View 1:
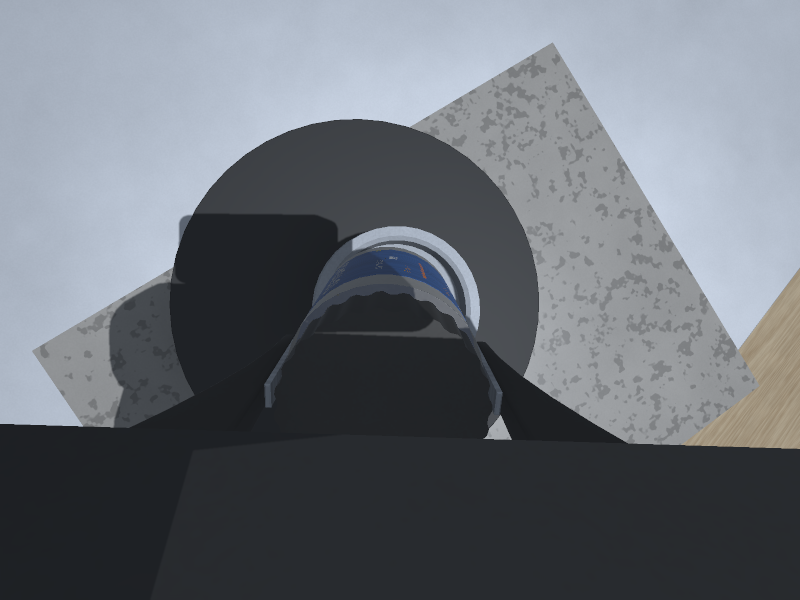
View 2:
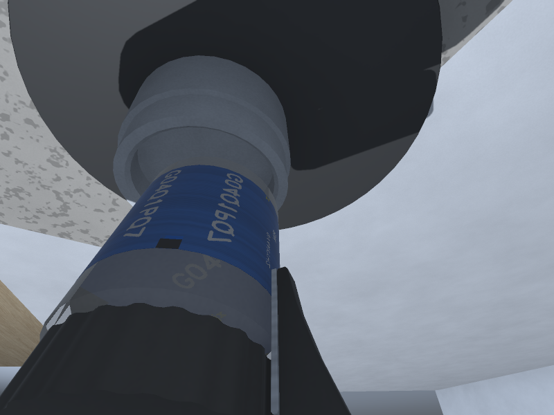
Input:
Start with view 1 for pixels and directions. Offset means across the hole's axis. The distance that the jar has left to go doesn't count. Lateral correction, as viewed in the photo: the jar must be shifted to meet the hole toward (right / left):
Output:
Right

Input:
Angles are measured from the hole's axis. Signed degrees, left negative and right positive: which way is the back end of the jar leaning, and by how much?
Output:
-5°

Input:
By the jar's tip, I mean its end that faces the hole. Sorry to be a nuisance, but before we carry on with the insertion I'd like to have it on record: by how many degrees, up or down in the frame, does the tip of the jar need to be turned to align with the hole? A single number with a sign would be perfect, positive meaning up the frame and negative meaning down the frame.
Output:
-17°

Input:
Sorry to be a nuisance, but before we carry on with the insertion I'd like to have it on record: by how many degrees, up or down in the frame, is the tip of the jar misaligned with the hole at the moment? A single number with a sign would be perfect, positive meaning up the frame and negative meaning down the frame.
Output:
+17°
